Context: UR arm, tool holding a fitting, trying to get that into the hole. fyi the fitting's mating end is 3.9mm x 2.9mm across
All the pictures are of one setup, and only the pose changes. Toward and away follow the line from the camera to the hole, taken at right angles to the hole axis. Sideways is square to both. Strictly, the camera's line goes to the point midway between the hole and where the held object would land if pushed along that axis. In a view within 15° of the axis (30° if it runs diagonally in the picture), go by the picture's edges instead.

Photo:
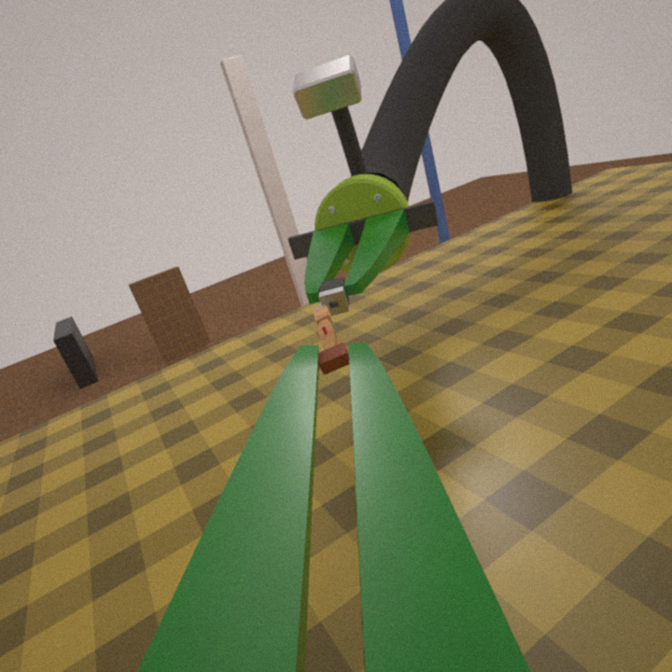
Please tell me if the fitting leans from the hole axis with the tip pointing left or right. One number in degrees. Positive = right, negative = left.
-7
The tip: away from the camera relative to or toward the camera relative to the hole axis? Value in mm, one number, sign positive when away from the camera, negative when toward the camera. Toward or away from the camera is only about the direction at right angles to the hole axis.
3
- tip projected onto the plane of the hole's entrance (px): (320, 308)

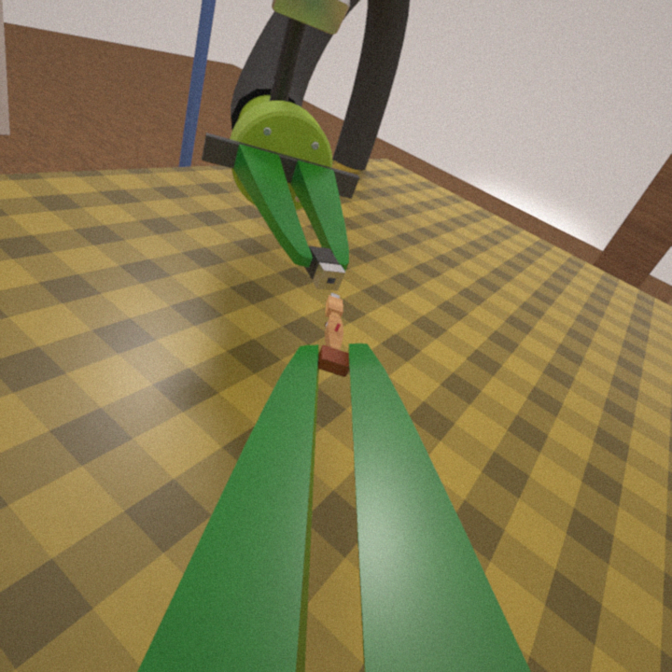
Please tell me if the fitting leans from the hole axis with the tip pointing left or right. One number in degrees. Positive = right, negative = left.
12
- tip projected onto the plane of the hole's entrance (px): (325, 282)

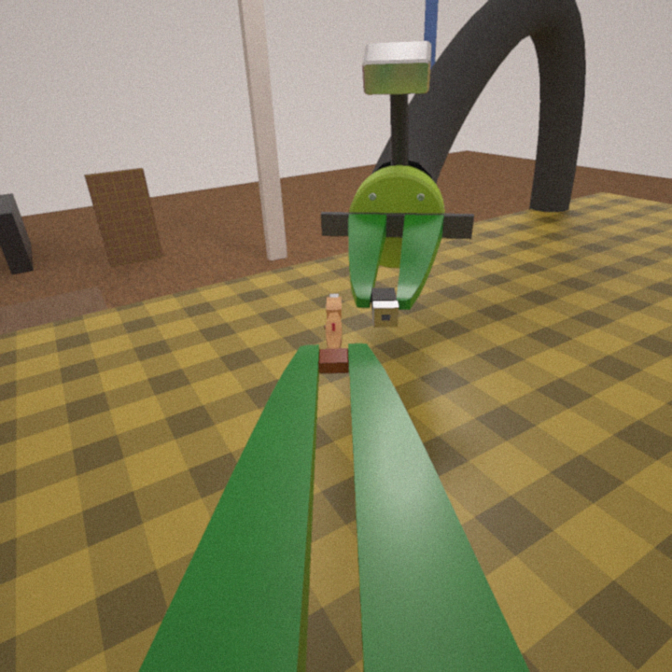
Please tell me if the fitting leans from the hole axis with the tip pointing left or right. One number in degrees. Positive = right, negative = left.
-1
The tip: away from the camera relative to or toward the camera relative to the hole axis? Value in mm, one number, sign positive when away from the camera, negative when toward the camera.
-14
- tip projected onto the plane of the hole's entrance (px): (334, 294)

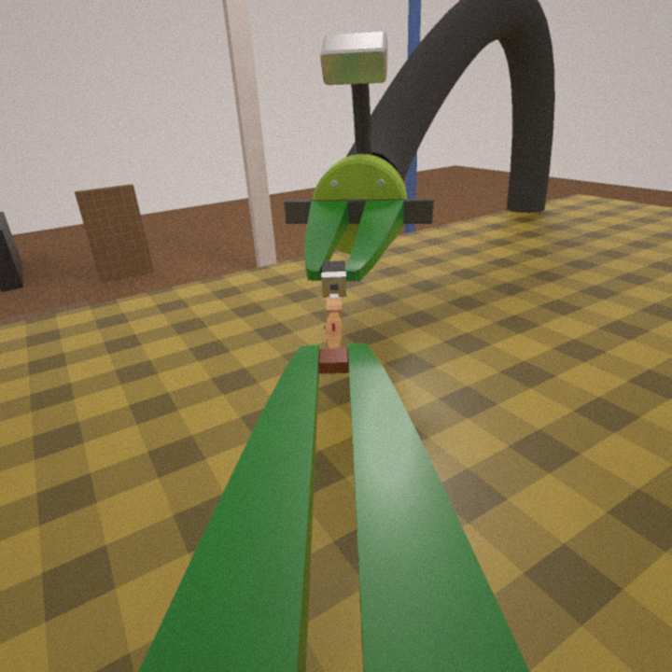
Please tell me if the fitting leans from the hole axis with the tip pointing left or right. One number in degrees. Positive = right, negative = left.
0
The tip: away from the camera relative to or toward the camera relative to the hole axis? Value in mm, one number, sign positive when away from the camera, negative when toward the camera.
0
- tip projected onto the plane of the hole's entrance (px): (334, 287)

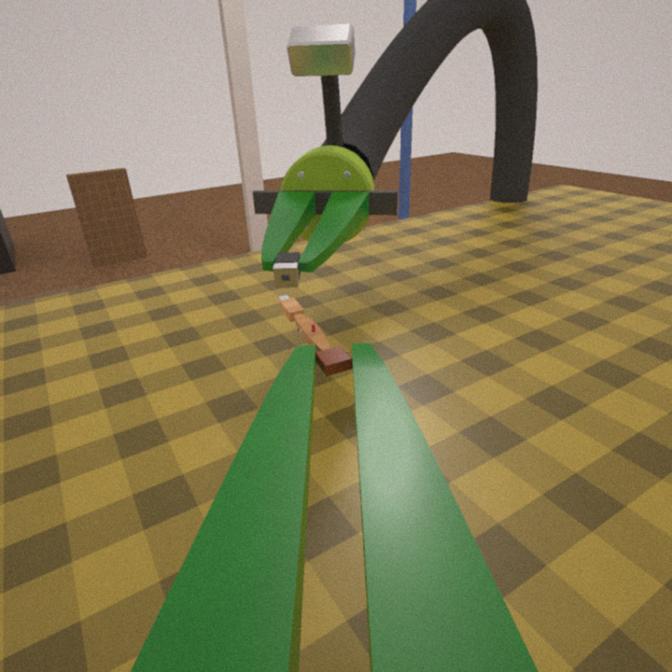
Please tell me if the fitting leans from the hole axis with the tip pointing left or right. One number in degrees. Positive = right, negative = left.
-23
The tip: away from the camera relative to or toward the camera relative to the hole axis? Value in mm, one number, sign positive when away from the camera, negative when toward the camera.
-1
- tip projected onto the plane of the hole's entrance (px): (287, 275)

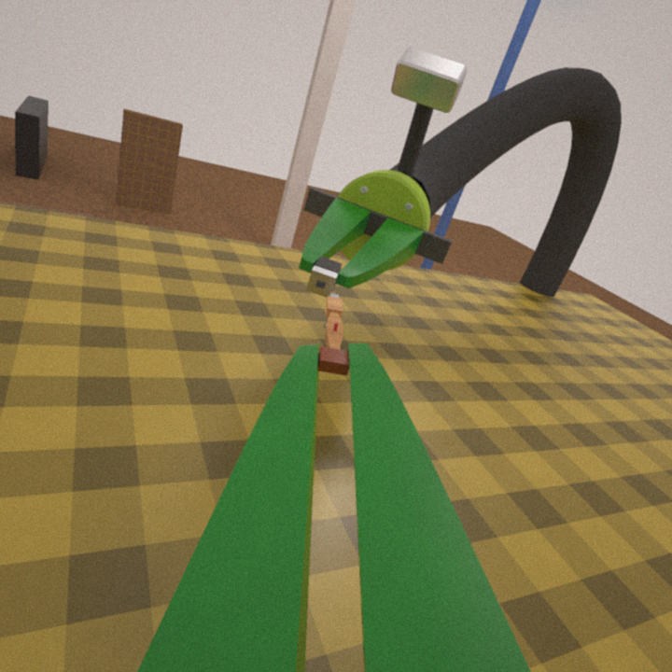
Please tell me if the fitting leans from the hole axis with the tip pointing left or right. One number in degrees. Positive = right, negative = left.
-9
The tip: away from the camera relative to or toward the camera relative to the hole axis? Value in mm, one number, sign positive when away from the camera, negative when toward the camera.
2
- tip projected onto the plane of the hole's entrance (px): (334, 294)

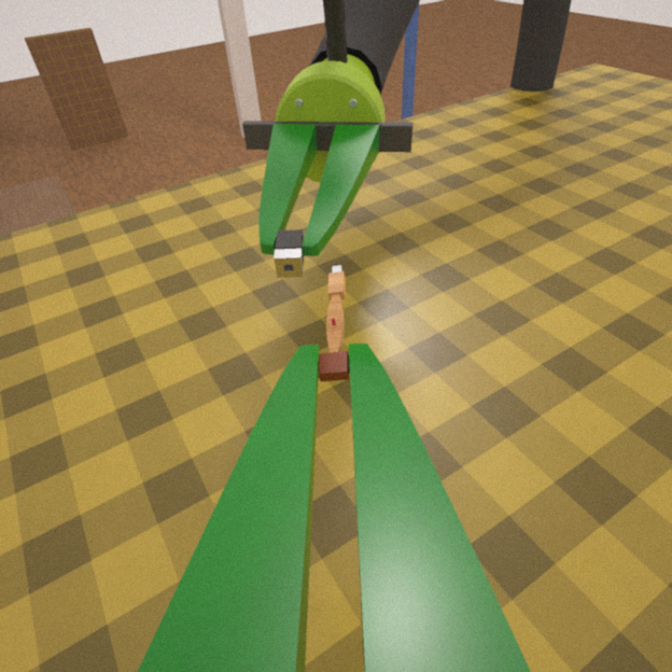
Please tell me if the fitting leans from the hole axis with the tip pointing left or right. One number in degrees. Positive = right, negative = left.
2
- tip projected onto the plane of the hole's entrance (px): (337, 267)
